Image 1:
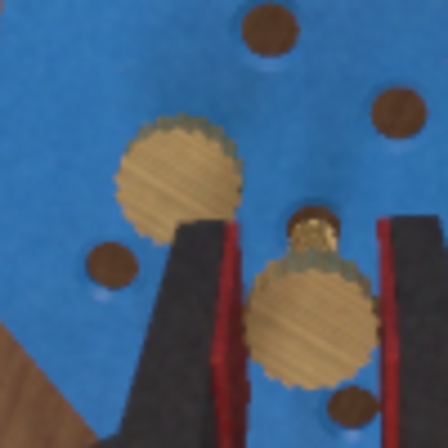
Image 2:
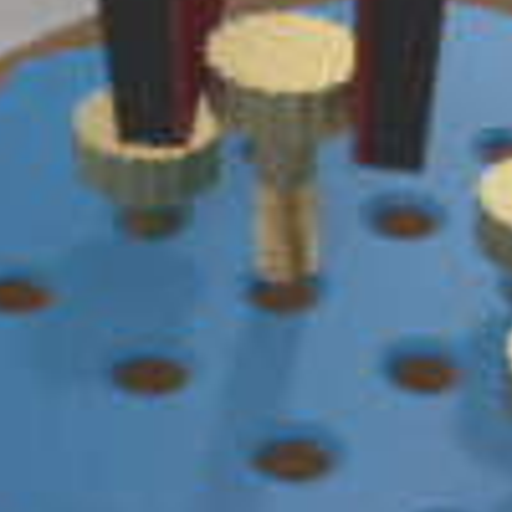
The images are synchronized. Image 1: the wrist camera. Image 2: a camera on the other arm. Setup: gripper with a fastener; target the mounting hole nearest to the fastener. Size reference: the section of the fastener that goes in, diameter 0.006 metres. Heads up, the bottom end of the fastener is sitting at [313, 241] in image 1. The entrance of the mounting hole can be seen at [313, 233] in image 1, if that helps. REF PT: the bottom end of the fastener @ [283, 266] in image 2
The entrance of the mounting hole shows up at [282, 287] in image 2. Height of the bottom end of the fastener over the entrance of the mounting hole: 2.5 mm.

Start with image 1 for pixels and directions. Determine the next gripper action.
It's lined up and straight, so guide it straight in.
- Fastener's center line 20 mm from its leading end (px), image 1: [311, 317]
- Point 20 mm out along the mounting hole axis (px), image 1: [311, 307]
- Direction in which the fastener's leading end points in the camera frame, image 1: [0.01, -0.42, 0.91]
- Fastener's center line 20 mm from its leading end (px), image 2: [284, 83]
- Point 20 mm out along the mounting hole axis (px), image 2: [284, 106]
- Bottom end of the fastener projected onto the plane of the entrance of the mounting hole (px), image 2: [282, 287]
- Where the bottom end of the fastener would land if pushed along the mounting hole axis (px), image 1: [313, 233]
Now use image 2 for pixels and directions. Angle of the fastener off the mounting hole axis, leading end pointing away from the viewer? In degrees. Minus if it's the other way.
0
